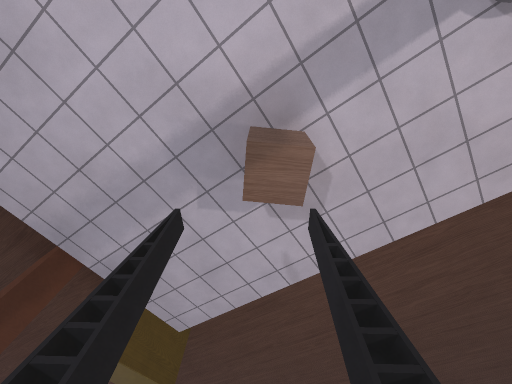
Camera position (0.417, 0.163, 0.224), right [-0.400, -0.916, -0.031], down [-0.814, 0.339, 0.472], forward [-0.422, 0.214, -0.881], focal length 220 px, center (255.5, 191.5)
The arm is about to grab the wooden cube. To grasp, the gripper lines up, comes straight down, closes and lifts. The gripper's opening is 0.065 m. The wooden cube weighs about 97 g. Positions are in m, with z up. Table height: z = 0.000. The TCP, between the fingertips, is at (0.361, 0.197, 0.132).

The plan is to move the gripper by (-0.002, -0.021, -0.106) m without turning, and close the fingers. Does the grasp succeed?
Yes.

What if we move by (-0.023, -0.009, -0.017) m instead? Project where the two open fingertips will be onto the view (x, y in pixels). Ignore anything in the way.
(223, 227) and (329, 227)

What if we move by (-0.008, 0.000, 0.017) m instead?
(178, 253) and (321, 254)

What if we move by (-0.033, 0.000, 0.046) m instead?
(189, 350) and (356, 354)

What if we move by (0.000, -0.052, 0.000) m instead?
(277, 183) and (420, 182)
